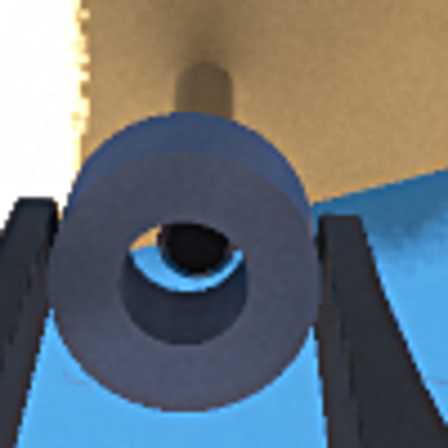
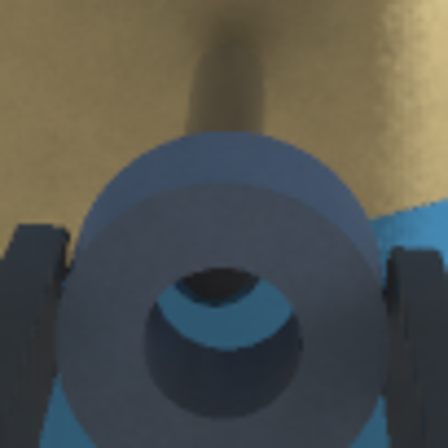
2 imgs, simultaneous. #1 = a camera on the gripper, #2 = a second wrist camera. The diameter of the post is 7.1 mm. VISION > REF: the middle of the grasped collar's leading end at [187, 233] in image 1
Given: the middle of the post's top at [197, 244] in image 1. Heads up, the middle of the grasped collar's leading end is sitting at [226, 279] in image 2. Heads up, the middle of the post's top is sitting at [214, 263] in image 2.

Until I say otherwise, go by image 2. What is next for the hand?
It's lined up and straight, so guide it straight on.
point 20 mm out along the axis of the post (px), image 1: [193, 331]
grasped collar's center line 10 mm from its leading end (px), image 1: [184, 272]
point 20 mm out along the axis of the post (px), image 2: [205, 368]
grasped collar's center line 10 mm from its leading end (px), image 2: [223, 329]
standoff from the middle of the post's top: 0.2 mm
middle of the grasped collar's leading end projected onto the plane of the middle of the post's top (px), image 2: [227, 278]
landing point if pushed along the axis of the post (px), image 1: [187, 232]
